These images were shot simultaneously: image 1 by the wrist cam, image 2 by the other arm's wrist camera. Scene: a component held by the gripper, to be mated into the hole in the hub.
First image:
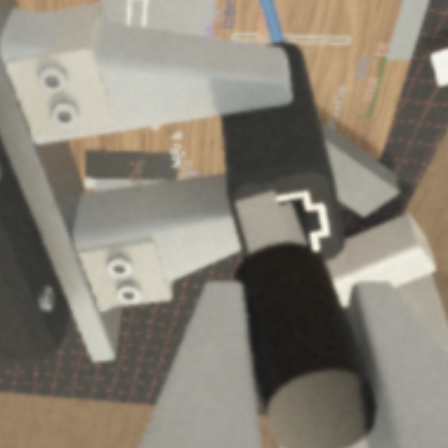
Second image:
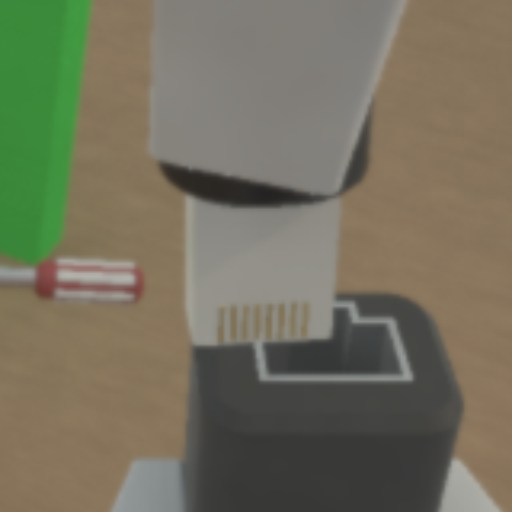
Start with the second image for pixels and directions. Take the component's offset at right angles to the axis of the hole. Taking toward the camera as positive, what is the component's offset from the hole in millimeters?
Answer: 6 mm
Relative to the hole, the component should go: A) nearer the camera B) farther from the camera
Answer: B
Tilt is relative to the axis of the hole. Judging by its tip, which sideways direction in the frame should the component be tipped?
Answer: Left
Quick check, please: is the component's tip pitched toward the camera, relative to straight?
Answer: Yes
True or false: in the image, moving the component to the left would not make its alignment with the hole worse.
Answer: False
